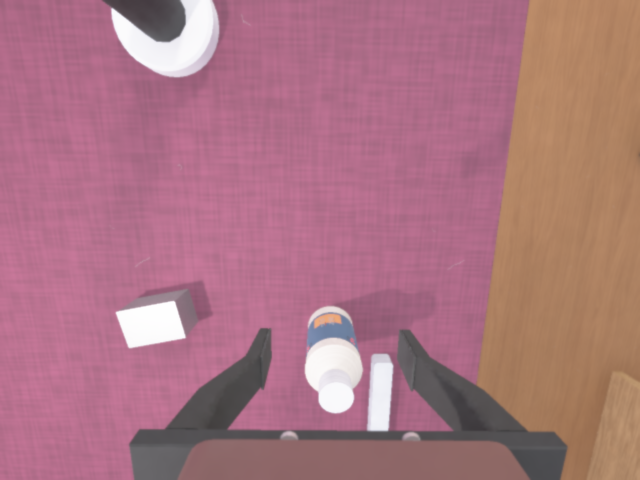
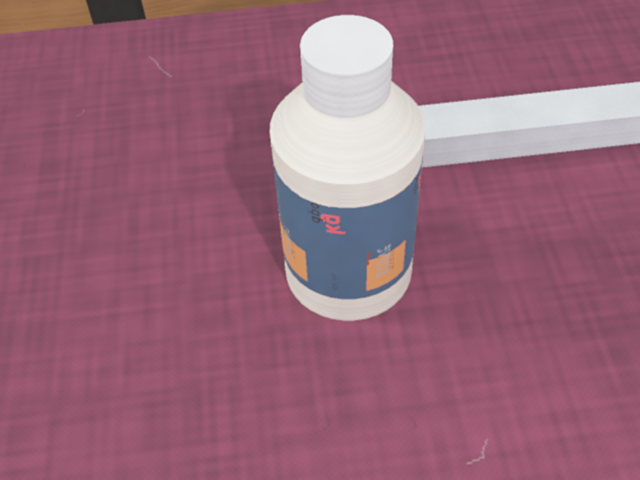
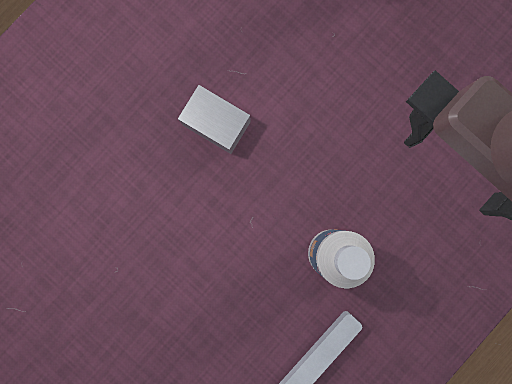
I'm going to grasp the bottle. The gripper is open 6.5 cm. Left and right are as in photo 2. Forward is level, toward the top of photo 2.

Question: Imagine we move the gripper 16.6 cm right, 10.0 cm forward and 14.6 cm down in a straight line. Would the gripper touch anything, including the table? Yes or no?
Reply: Yes
